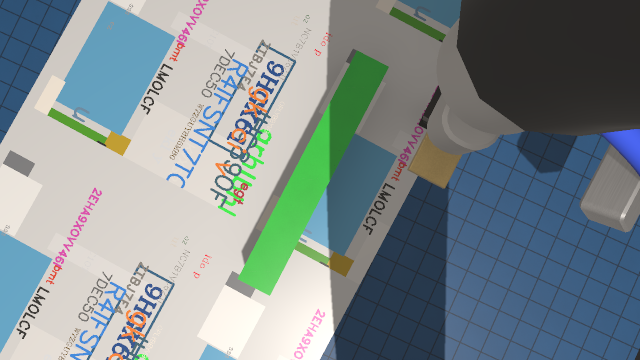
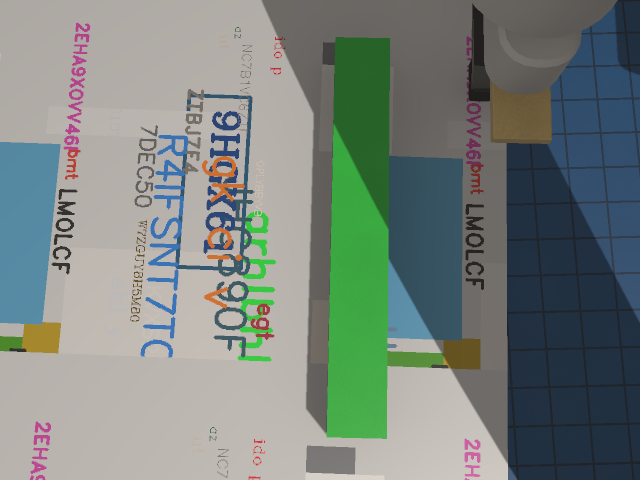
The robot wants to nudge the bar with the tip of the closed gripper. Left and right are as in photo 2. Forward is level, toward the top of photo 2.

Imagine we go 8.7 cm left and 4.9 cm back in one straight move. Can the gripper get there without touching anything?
No.
